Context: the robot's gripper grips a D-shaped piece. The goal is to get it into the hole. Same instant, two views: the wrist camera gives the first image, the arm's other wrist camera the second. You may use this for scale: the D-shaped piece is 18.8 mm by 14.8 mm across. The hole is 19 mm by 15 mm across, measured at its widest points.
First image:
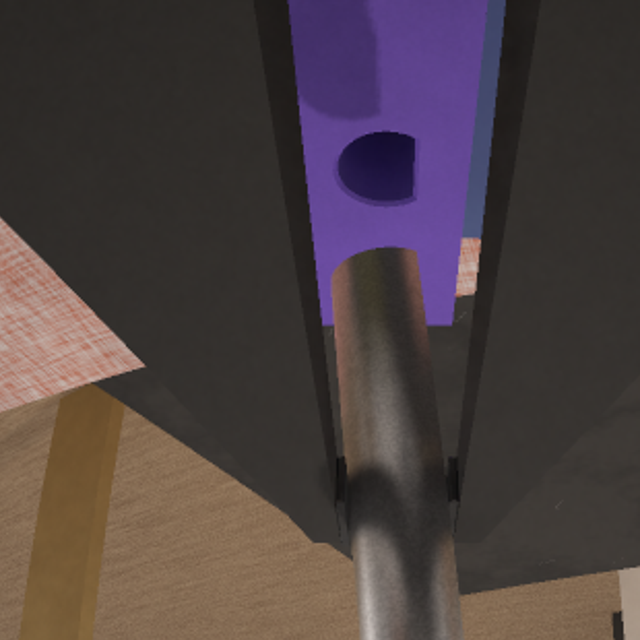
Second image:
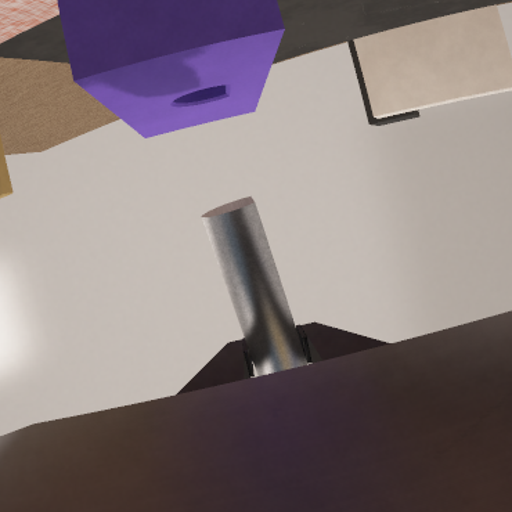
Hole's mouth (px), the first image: (386, 170)
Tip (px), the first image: (384, 279)
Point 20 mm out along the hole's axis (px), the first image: (385, 236)
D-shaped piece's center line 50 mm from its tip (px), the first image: (413, 543)
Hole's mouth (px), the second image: (207, 95)
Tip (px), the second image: (234, 205)
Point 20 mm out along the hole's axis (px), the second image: (224, 166)
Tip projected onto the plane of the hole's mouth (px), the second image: (207, 95)
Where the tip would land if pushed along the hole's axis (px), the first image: (386, 170)

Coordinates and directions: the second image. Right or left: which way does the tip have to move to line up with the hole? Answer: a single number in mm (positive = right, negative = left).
0.0

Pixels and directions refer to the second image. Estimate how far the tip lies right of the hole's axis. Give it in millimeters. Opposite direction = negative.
0.0

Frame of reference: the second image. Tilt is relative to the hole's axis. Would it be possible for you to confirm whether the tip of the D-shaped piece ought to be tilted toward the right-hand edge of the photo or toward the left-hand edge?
It ought to be tilted toward the right-hand edge.

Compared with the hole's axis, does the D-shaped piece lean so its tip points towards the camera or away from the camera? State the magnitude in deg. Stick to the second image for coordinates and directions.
Towards, 7 degrees

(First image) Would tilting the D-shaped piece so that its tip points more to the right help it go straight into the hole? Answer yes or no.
yes
